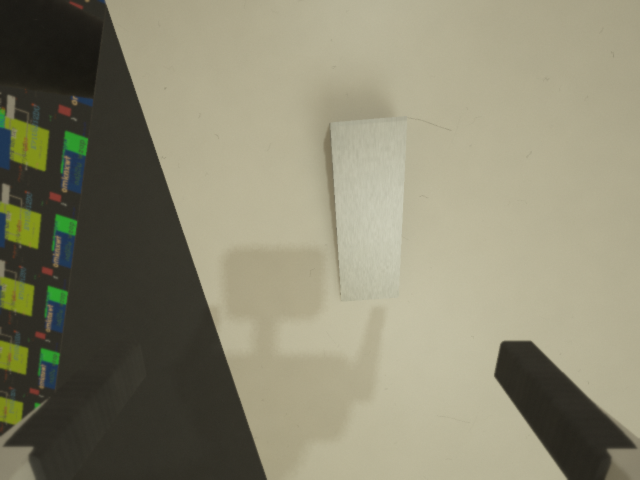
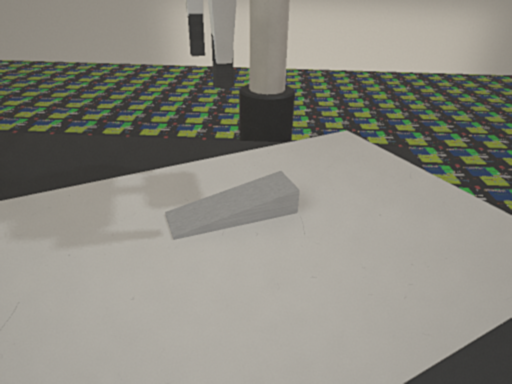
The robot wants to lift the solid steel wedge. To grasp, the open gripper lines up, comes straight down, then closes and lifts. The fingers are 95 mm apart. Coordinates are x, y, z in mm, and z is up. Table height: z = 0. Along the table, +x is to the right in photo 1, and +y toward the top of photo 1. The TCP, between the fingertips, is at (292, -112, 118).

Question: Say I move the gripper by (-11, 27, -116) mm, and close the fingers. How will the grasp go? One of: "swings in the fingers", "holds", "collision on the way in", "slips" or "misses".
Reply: collision on the way in

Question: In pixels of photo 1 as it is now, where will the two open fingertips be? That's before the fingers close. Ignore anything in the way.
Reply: (218, 188) and (382, 188)

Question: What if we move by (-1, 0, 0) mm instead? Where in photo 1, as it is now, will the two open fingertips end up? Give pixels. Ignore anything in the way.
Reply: (141, 357) and (493, 358)
